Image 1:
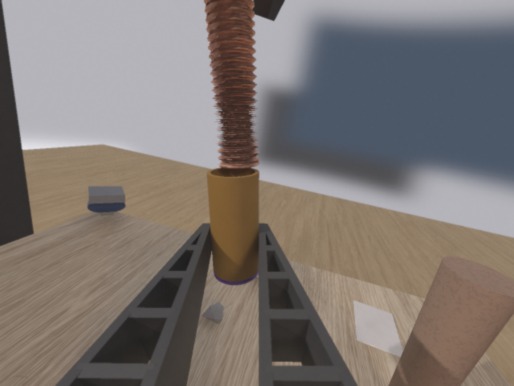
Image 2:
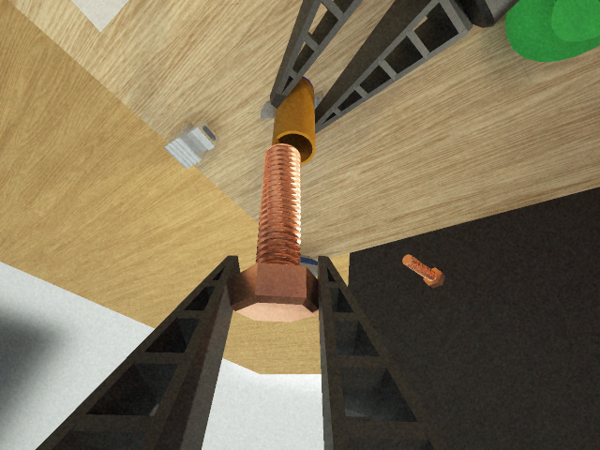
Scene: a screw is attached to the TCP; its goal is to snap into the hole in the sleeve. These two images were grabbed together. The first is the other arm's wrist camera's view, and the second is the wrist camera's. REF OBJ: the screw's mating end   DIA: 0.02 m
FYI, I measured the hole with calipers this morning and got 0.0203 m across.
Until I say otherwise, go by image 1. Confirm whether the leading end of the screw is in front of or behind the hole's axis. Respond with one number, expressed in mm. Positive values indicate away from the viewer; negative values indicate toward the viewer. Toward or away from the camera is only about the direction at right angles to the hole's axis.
6.2

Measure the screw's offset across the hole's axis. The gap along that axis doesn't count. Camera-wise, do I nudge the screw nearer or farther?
nearer

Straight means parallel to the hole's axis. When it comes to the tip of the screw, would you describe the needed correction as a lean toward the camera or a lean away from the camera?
Away

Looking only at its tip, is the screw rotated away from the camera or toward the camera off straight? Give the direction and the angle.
Toward the camera, 2°

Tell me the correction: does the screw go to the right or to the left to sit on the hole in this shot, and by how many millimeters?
To the left, 2.9 millimeters

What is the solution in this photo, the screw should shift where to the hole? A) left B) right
A

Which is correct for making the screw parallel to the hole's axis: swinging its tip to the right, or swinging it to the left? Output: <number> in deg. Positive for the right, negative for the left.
-2
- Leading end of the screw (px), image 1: [239, 165]
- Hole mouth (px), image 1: [233, 171]
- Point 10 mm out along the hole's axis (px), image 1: [232, 149]
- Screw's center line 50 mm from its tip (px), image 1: [231, 44]
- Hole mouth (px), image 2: [293, 149]
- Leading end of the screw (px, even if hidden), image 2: [282, 156]
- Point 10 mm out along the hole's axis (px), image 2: [293, 162]
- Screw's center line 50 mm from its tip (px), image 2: [279, 236]
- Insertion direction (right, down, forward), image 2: [0.02, -0.84, 0.54]
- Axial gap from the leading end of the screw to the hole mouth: 1.6 mm
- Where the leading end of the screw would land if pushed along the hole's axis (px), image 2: [282, 154]
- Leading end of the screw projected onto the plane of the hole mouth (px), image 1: [239, 168]

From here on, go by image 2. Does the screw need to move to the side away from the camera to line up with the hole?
No

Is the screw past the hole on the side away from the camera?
Yes
